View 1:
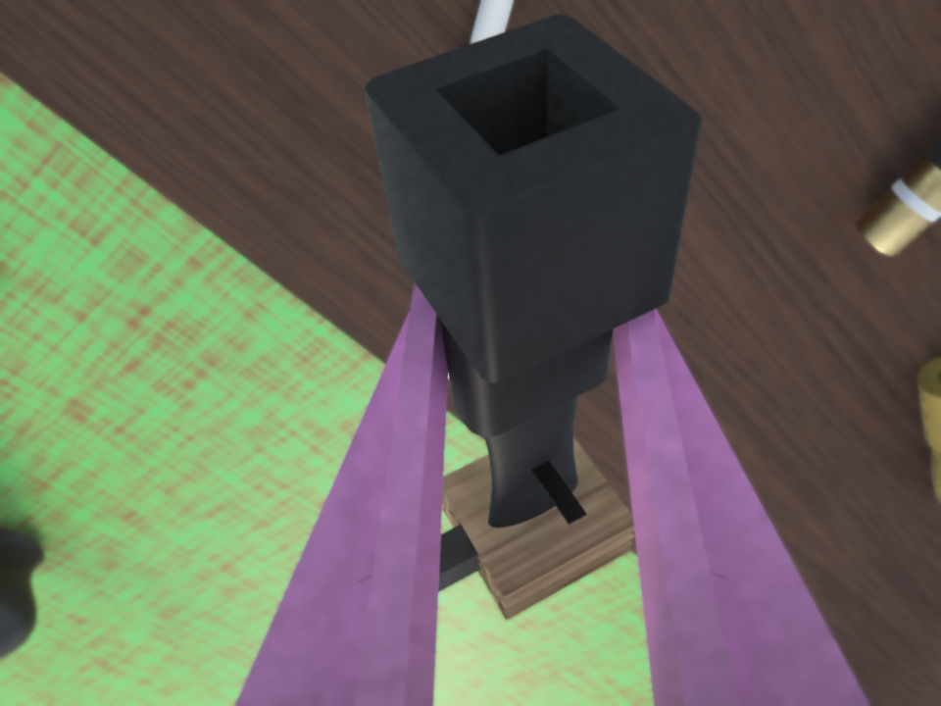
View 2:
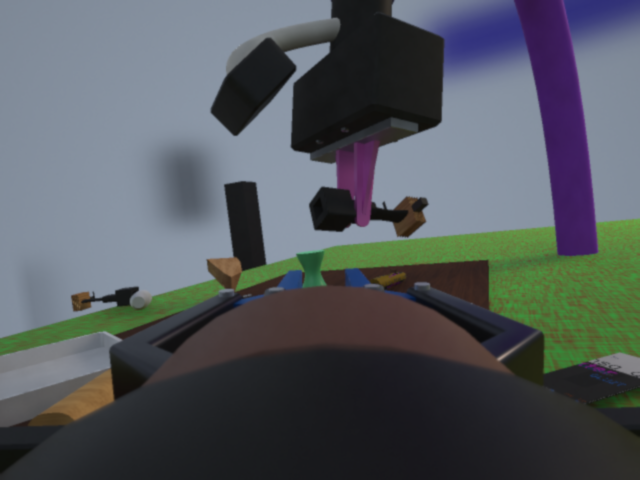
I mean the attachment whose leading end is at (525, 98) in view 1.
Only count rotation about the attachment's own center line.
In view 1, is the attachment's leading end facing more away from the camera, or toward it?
toward

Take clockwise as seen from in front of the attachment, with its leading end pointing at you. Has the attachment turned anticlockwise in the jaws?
yes
